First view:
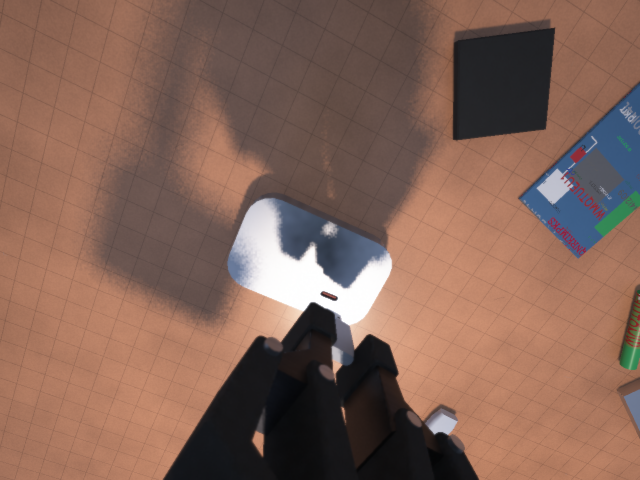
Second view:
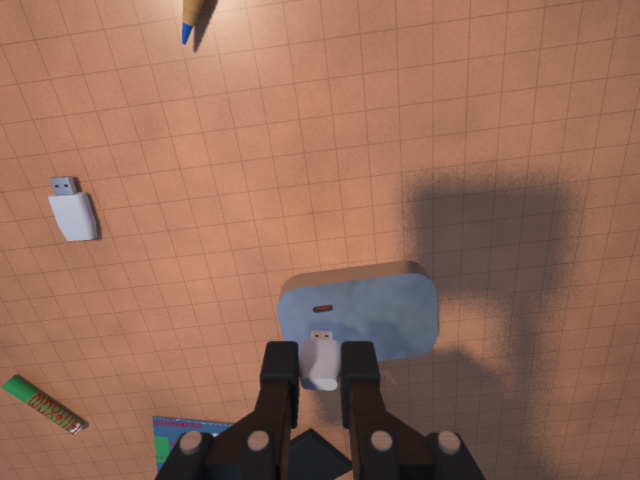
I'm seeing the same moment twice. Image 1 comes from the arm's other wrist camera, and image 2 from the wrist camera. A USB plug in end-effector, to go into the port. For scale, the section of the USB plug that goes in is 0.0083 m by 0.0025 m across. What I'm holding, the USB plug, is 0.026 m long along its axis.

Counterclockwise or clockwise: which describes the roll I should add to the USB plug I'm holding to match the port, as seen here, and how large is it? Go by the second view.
Counterclockwise, 8°.
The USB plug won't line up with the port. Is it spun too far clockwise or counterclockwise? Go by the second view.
It's spun 8° too far clockwise.
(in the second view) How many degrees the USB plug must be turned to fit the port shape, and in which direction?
8° counterclockwise
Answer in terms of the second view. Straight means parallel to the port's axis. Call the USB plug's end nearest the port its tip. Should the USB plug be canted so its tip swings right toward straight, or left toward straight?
Left
